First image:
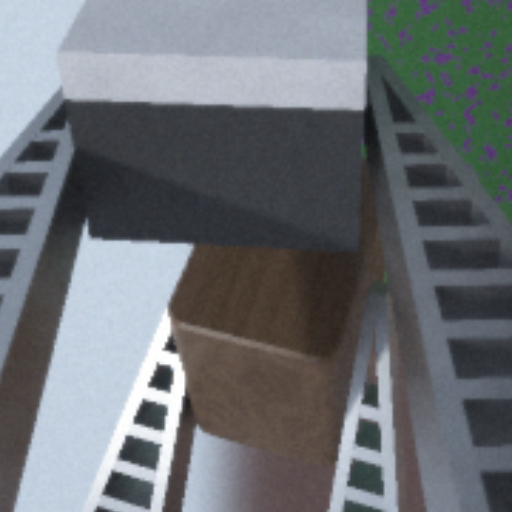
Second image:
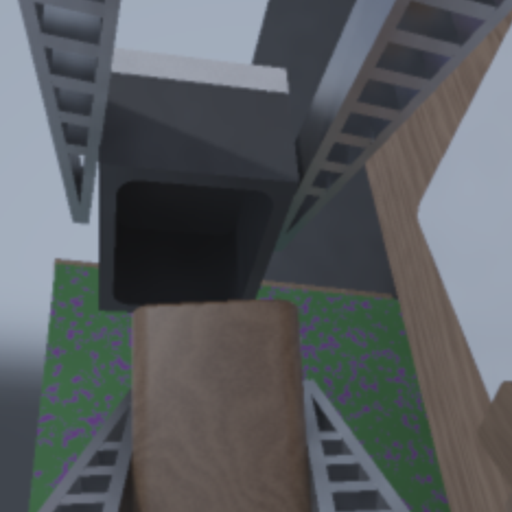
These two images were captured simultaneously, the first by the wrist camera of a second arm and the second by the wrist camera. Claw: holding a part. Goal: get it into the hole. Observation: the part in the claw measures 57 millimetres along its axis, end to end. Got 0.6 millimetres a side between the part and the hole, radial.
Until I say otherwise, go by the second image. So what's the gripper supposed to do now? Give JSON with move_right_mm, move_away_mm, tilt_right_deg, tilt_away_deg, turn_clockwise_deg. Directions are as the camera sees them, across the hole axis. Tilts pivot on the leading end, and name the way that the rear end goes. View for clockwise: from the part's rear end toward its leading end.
{"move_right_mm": -9.2, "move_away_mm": -0.6, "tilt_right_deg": 0, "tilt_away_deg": -11, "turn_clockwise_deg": 13}

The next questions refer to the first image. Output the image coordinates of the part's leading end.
(285, 235)

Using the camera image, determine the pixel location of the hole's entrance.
(243, 135)

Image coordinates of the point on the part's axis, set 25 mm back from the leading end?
(289, 291)

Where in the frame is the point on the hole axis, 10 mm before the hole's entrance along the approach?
(244, 169)

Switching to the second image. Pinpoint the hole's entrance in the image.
(186, 254)

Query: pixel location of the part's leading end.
(220, 339)

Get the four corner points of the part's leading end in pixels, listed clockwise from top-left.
(133, 305), (295, 298), (286, 364), (164, 370)

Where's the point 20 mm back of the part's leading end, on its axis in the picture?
(222, 406)

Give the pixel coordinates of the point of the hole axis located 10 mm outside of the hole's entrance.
(187, 281)

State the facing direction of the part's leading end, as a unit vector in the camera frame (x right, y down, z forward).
[-0.04, -0.96, 0.27]

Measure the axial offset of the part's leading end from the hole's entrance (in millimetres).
29.8

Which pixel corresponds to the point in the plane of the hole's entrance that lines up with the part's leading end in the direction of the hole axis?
(216, 255)

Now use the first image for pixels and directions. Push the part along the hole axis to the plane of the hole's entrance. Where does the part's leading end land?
(283, 139)

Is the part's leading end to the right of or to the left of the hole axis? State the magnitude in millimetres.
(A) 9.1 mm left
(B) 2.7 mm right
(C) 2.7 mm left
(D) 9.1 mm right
D

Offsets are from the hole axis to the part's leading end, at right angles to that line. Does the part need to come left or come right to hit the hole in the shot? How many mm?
Left, 9.1 mm
